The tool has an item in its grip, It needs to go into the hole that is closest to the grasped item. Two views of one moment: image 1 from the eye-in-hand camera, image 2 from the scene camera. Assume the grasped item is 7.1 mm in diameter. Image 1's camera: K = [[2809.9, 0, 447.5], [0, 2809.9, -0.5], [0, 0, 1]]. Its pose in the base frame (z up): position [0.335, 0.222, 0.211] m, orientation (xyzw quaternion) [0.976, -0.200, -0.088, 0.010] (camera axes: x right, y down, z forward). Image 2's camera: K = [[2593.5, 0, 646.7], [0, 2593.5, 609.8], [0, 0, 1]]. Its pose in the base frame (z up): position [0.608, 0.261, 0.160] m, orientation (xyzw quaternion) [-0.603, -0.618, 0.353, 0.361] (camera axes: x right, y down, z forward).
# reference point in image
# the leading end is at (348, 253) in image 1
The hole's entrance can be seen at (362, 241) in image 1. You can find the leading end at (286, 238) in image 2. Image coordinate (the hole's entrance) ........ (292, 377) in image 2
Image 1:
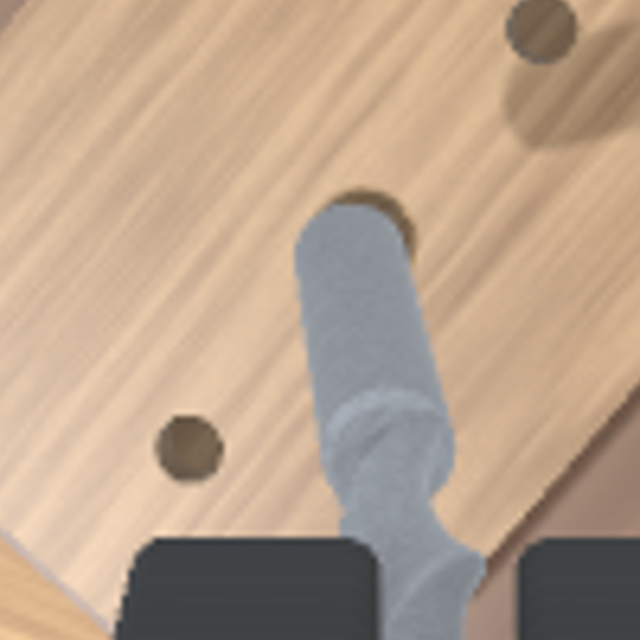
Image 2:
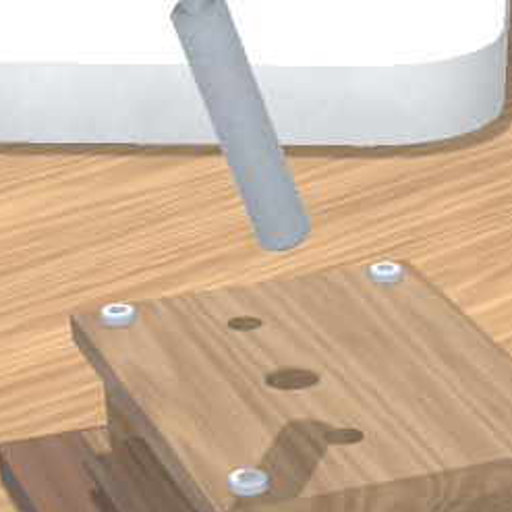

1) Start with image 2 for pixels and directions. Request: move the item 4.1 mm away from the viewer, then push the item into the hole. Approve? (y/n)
No. Swing the item's rear end 16° to the right and 8° away from the viewer, pivoting on its leading end. Then make that move, and push it straight in.
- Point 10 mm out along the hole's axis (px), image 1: (333, 262)
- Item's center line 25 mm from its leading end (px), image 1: (376, 393)
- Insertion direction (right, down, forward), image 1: [0.17, -0.06, 0.98]
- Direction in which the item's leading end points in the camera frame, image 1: [-0.10, -0.22, 0.97]
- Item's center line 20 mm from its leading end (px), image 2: (234, 104)
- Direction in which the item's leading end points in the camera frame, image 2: [0.24, 0.75, 0.61]
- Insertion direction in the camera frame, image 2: [-0.02, 0.87, 0.49]
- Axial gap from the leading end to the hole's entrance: 21.5 mm
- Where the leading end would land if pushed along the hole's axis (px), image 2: (294, 390)
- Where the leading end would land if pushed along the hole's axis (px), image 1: (409, 209)
